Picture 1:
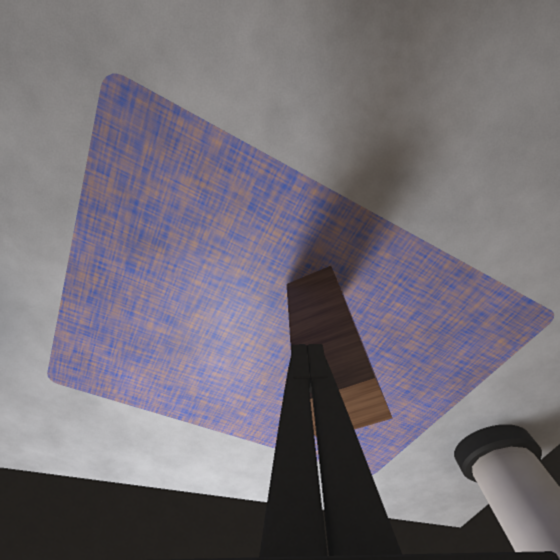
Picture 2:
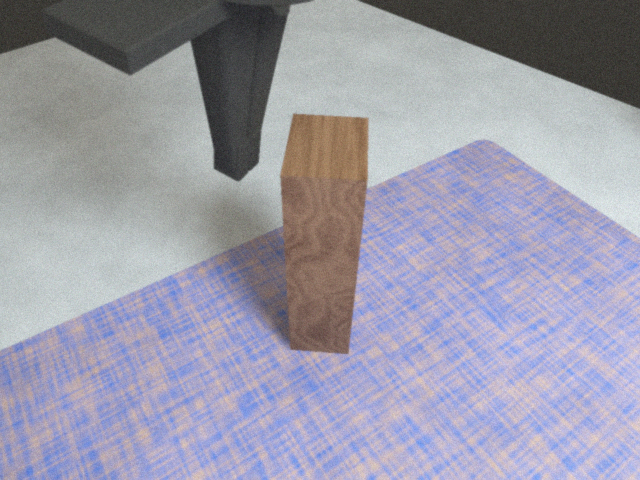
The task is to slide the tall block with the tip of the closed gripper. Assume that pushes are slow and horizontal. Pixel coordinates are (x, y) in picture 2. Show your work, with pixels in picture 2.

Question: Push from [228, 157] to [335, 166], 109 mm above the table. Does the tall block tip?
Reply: Center of mass: [324, 249]
The push is 109 mm up, and the edge of the base is 16 mm past the center of mass.
Tipping takes table friction over about 0.1, and most tables have more.
Answer: Yes
